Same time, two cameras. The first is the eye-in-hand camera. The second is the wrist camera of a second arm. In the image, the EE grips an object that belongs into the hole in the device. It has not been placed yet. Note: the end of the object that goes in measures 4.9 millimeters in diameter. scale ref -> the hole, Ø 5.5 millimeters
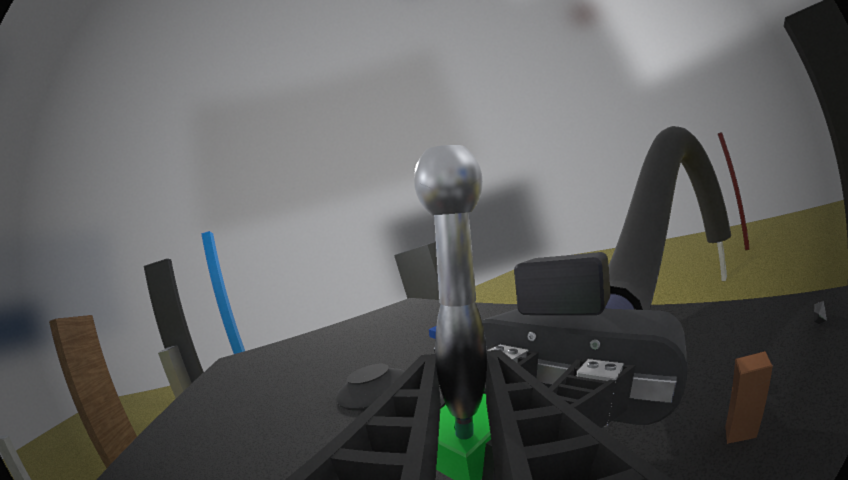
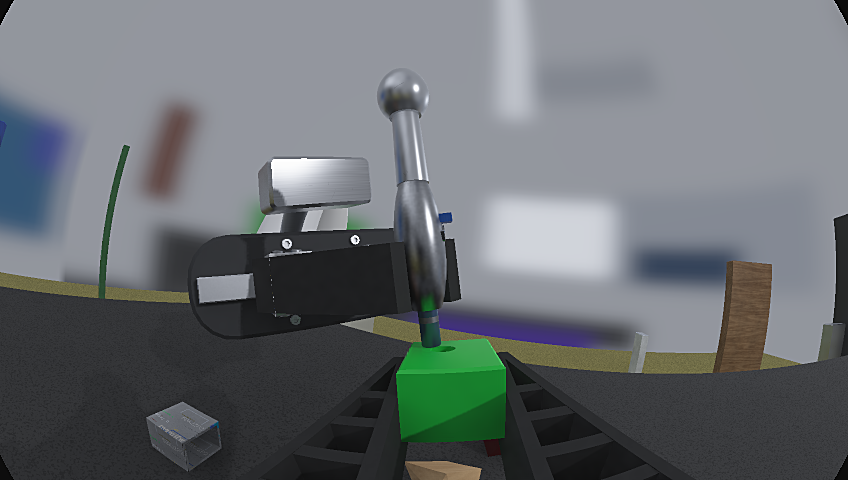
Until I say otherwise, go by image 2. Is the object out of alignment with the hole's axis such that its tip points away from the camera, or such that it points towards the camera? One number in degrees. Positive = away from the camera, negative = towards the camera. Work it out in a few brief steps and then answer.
If it were straight, the object would be seen about 77° from end-on
It's seen about 74° from end-on
Its tail end leans 77 - 74 = 3° towards the camera, so its tip points away from the camera
Final answer: 3
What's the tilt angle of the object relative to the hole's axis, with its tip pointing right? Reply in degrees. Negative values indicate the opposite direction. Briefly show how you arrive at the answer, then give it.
Tip at (431, 345)
50 mm back along its center line: (408, 147)
If it were straight, that would be at (421, 150)
The difference has a component of 12.7 px left
At about 3.84 px/mm, that's 12.7 / 3.84 = 3.3 mm
Its tail end leans asin(3.3 / 50) = 4° that way, so its tip points right
Final answer: 4
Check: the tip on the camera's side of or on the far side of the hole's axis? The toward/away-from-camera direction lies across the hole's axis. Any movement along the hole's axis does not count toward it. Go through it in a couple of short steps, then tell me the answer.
Image 2: tip at (431, 345), hole at (442, 348)
Image 1: tip at (464, 434), hole at (463, 425)
Let g be the gap along the axis, d the offset away from image 2's camera, and s the offset to the right in image 2
s ≈ -2.7 mm
In image 2 it looks 1.1 mm out along the axis: 0.97 g + 0.25 d = 1.1
In image 1 it looks -0.2 mm across the axis (right is positive): -0.69 d - 0.73 s = -0.2
Solving: g = 0.3 mm, d = 3.1 mm
Final answer: Far side
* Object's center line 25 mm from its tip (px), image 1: (461, 359)
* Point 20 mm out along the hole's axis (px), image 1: (454, 370)
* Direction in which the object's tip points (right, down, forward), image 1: [0.09, 0.99, 0.11]
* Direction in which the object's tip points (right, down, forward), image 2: [0.12, 0.99, -0.07]
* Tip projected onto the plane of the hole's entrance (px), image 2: (431, 346)
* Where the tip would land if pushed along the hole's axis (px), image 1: (464, 434)
